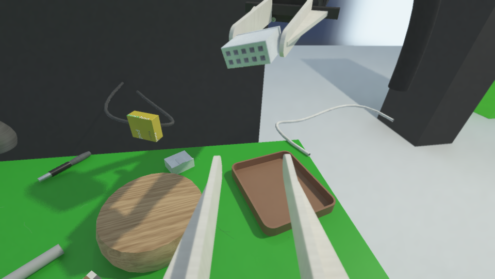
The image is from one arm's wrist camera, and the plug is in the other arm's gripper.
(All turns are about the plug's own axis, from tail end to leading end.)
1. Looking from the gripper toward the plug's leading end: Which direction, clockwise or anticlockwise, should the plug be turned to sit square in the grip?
Anticlockwise

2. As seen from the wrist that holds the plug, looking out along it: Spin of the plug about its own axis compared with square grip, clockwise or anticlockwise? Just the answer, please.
Clockwise

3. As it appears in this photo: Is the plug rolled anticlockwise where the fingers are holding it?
Yes
